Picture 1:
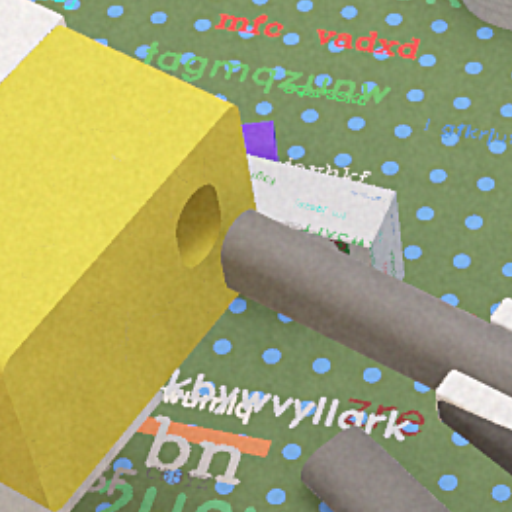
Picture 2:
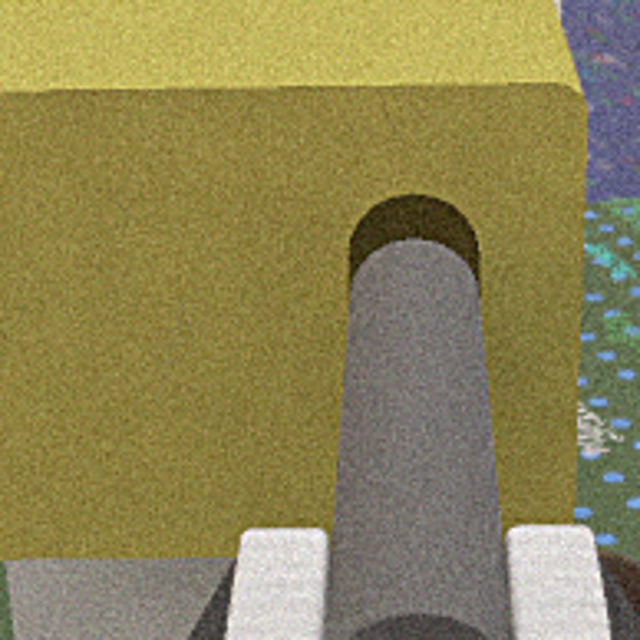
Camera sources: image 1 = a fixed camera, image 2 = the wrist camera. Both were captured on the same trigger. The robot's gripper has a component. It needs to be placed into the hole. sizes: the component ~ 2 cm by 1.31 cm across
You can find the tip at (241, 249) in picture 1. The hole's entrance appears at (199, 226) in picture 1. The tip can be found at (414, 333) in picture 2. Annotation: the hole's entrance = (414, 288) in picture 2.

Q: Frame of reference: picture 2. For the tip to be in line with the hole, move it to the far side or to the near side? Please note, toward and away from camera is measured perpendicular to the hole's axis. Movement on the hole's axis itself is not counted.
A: Near side
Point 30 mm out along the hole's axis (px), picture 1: (320, 285)
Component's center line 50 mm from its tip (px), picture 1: (450, 351)
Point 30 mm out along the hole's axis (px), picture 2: (415, 403)
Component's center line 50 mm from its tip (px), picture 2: (417, 571)
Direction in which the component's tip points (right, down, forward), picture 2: [0.01, -0.47, 0.88]
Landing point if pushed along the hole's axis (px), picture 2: (414, 296)
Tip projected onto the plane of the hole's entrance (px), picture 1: (199, 228)
